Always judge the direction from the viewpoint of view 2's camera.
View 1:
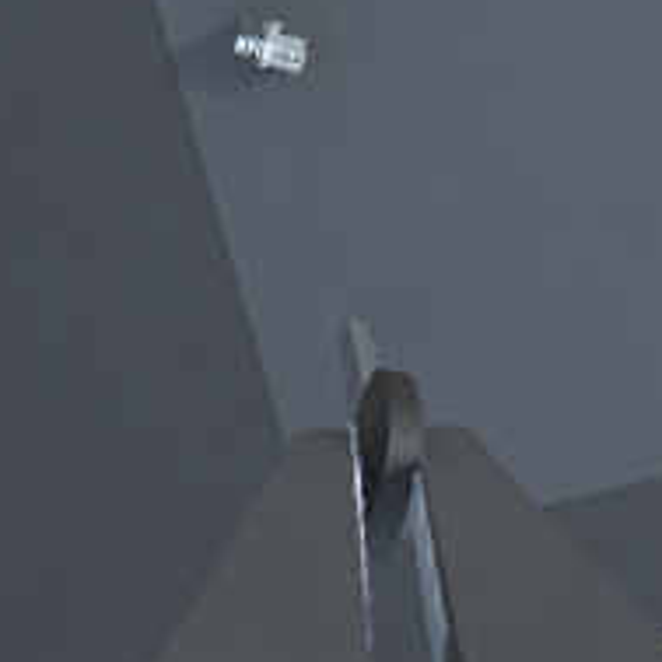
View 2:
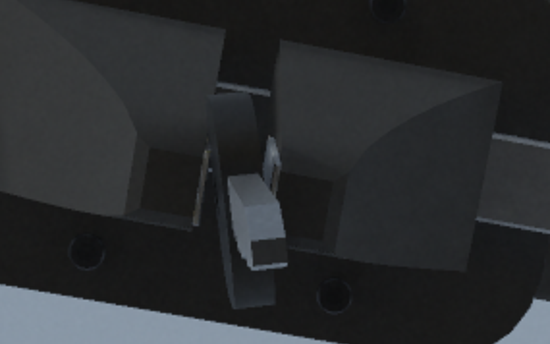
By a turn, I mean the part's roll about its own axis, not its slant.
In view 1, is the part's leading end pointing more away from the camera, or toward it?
Away

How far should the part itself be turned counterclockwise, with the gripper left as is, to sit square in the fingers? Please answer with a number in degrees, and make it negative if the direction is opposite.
-16
